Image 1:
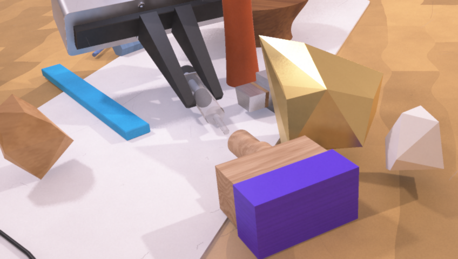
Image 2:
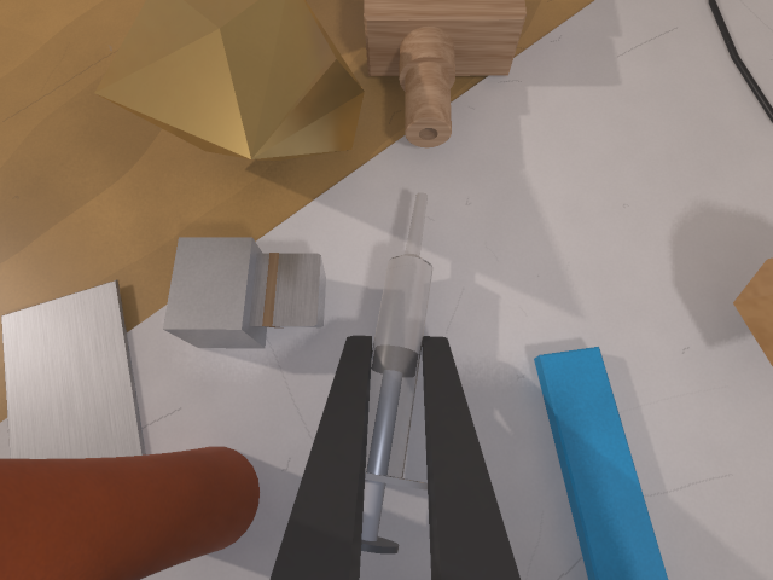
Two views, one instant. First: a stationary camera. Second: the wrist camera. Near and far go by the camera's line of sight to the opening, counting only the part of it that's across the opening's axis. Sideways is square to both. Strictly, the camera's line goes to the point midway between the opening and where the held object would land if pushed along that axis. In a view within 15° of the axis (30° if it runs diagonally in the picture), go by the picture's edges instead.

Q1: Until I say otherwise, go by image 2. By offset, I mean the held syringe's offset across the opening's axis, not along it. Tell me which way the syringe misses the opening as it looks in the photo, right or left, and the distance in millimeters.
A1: Left, 2.4 millimeters
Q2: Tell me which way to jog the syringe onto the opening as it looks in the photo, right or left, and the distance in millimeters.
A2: Right, 2.4 millimeters
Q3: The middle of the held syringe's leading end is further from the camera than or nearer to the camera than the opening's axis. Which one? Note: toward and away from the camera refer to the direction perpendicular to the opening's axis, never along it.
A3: further
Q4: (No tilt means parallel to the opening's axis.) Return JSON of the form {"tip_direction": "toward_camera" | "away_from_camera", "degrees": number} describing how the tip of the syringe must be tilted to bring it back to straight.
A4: {"tip_direction": "toward_camera", "degrees": 2}
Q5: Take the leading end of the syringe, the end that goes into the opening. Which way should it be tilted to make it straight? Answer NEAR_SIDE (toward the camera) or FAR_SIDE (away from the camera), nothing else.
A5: NEAR_SIDE
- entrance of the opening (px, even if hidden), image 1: (238, 141)
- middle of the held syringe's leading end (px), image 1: (226, 132)
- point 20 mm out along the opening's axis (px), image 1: (223, 128)
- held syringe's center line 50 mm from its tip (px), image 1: (204, 100)
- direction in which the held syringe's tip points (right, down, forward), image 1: [0.31, 0.44, -0.84]
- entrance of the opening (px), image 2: (428, 134)
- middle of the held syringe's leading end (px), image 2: (422, 195)
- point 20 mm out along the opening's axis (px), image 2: (429, 186)
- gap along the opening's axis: 21.2 mm
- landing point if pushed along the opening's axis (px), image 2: (421, 140)
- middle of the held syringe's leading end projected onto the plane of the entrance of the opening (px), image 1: (242, 145)
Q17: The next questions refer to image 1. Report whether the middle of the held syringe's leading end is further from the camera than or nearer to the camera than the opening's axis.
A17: further
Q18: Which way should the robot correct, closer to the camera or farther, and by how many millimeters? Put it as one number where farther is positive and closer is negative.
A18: -4.1 mm
